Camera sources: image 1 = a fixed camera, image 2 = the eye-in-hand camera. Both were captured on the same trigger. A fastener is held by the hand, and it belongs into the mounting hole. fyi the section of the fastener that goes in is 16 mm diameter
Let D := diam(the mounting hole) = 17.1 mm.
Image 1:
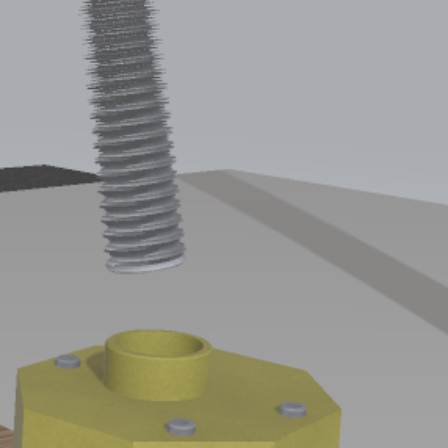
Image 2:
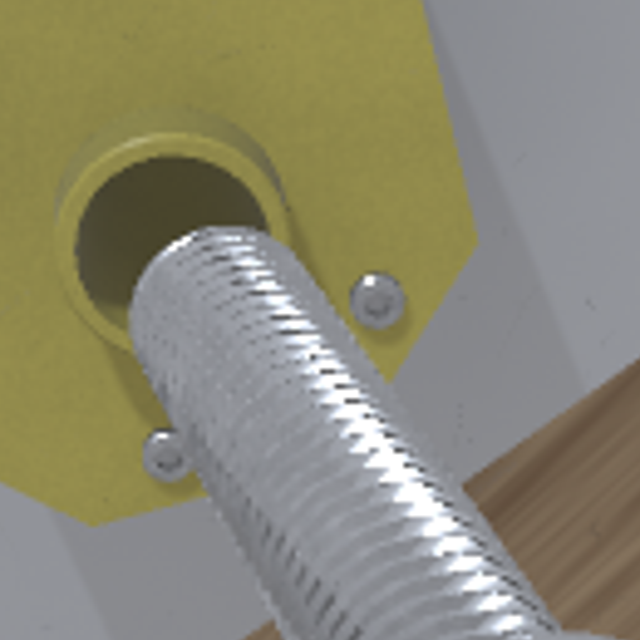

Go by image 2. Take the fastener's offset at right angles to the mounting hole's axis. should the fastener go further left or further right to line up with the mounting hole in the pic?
further left
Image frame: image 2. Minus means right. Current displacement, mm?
-3 mm
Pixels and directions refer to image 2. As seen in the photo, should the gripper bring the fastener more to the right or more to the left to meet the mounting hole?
It should bring it more to the left.
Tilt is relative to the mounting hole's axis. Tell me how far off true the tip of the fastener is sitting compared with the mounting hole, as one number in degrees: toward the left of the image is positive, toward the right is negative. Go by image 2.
10°
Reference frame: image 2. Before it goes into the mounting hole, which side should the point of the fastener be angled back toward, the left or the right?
It should be angled back toward the right.
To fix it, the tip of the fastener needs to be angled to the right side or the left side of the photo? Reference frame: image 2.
It needs to be angled to the right side.
